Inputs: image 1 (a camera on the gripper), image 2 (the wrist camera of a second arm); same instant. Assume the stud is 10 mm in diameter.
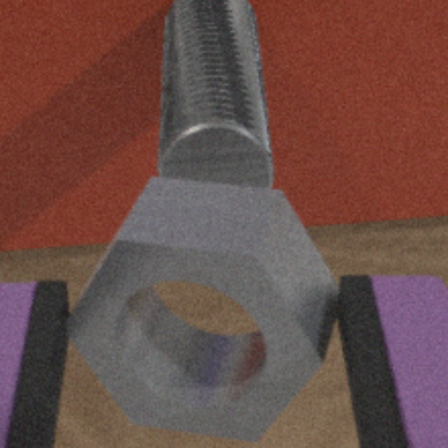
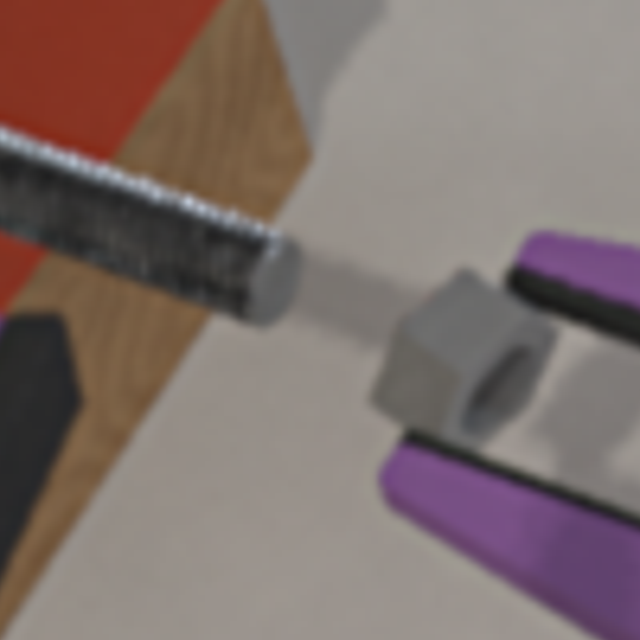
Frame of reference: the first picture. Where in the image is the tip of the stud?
x=215, y=177
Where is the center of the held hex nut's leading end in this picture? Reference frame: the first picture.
x=219, y=276
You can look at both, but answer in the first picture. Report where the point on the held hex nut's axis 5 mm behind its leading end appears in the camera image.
x=202, y=315
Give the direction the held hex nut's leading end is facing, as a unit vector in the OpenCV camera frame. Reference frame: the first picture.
[0.24, -0.62, 0.74]
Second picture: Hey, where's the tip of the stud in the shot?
x=279, y=284
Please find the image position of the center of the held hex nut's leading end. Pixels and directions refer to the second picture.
x=432, y=341
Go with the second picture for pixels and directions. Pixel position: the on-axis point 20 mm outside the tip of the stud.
x=461, y=352
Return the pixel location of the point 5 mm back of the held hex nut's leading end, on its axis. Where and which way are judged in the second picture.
x=471, y=370
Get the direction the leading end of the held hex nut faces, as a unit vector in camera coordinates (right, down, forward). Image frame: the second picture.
[-0.79, -0.57, 0.22]
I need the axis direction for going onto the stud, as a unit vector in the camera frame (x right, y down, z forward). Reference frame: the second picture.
[-0.92, -0.34, 0.18]
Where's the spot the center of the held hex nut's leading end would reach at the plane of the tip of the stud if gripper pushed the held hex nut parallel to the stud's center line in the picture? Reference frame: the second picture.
x=279, y=284
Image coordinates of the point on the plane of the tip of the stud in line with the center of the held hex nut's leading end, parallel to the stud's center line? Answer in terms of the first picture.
x=215, y=177
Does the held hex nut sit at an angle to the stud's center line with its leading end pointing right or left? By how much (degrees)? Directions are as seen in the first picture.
Right, 15°
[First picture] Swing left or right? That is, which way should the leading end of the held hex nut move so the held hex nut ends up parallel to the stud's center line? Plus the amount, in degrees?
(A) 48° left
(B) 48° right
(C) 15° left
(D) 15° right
C
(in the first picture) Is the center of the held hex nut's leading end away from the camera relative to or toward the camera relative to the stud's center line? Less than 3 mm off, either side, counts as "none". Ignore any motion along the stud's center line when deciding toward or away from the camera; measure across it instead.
none
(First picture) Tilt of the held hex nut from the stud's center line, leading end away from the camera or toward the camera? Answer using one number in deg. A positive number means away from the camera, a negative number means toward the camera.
-5
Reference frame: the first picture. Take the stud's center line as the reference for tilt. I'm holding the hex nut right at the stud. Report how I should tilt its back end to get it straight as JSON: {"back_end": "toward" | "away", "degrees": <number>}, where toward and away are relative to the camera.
{"back_end": "toward", "degrees": 5}
